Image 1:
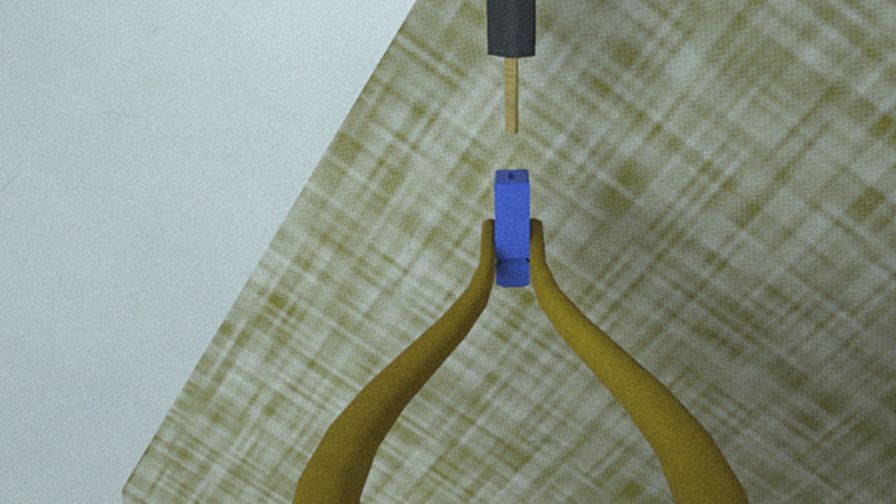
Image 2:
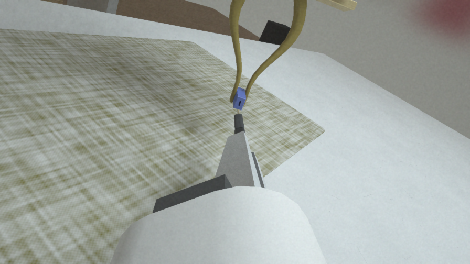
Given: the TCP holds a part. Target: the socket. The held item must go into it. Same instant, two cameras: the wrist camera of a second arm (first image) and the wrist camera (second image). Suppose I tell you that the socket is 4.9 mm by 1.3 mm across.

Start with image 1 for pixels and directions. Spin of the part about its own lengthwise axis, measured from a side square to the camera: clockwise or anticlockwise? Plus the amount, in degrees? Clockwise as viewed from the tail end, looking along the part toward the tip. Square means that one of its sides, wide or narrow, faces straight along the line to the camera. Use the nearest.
29 degrees anticlockwise
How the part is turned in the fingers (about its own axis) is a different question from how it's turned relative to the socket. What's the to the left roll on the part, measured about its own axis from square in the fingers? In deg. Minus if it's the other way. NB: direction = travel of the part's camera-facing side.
14
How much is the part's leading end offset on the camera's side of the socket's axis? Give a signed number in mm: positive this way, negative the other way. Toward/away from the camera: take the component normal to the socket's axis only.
-3.8
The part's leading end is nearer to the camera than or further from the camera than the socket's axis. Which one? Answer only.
Further
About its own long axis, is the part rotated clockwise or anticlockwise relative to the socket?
Anticlockwise
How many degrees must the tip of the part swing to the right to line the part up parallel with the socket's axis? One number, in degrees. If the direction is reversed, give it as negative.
0
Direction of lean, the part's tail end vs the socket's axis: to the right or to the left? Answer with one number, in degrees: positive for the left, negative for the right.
0
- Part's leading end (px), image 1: (511, 131)
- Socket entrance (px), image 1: (511, 175)
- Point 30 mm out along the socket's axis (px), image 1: (510, 23)
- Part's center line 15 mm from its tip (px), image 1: (511, 57)
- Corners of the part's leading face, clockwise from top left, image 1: (504, 130), (508, 129), (519, 133), (514, 134)
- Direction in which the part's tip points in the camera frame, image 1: [0.05, 0.92, 0.38]
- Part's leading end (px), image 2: (238, 112)
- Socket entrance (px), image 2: (239, 103)
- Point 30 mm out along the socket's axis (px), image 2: (241, 120)
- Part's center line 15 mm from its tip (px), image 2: (239, 120)
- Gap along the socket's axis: 8.4 mm
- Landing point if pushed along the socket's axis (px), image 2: (237, 107)
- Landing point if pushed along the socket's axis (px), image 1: (512, 170)
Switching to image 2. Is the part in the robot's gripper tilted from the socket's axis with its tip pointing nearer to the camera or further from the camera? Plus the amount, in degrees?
0 degrees
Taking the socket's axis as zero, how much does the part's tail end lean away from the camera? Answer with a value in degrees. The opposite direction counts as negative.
0
